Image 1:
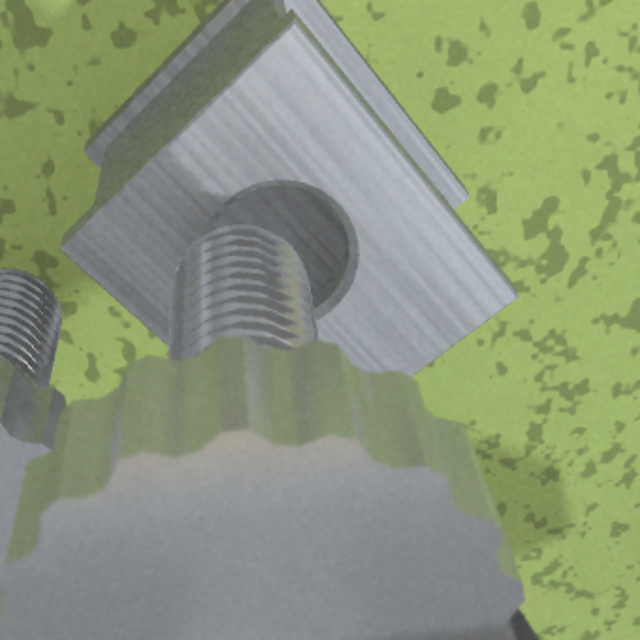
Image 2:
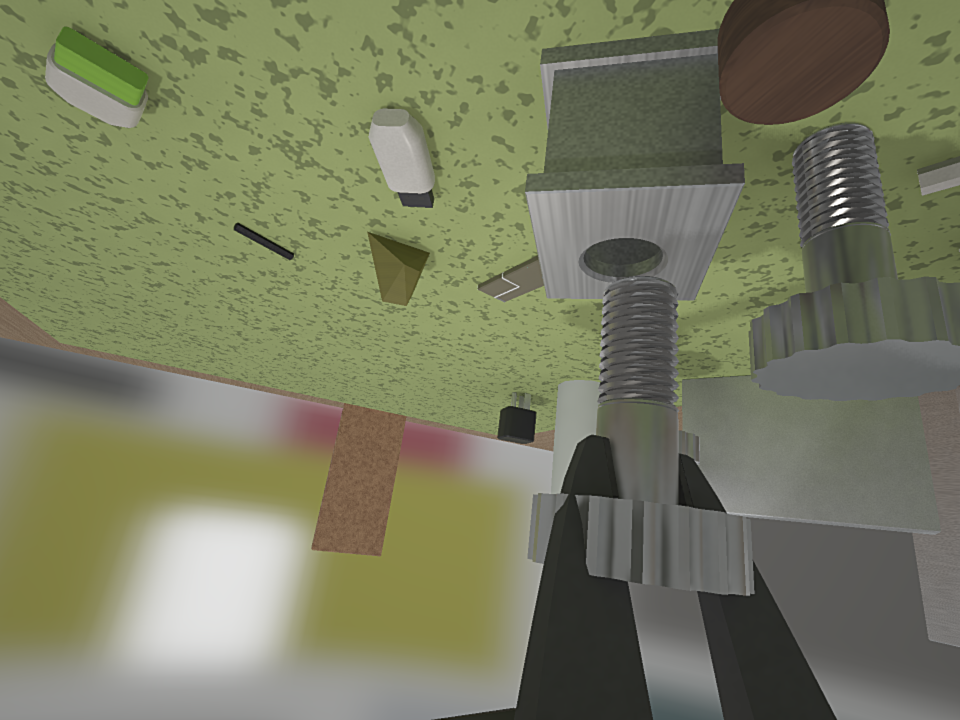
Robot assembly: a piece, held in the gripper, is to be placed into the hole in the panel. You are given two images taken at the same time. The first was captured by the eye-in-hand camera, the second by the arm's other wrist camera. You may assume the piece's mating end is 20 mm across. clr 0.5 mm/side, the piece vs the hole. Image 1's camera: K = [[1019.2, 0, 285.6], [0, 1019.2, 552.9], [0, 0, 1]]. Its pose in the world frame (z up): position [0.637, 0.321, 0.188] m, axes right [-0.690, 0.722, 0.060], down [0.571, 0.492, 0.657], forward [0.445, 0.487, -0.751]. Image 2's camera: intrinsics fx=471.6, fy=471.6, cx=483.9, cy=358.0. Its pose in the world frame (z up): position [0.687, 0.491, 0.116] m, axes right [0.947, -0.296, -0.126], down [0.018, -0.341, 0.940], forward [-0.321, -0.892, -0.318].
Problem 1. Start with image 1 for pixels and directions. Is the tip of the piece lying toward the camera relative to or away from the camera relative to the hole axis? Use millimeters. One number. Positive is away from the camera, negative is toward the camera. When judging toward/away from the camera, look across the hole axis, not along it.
0

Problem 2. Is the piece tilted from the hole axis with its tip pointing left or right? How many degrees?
0°

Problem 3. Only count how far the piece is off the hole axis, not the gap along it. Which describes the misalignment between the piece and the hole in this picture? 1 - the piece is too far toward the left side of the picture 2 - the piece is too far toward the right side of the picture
1

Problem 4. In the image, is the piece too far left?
Yes

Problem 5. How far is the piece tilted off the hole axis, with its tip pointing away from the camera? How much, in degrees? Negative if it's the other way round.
0

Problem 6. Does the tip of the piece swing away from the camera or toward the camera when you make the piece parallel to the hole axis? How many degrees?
0°
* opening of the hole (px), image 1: [279, 258]
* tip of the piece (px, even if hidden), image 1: [240, 287]
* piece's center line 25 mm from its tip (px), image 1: [246, 379]
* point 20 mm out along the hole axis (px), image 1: [288, 324]
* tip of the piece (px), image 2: [639, 292]
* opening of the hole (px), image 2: [622, 262]
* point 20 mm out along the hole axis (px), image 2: [619, 329]
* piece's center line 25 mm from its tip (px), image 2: [637, 378]
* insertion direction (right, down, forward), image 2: [0.13, -0.94, 0.32]
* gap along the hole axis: 7 mm
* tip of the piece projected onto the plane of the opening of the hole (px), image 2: [640, 268]
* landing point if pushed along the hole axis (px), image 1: [239, 264]
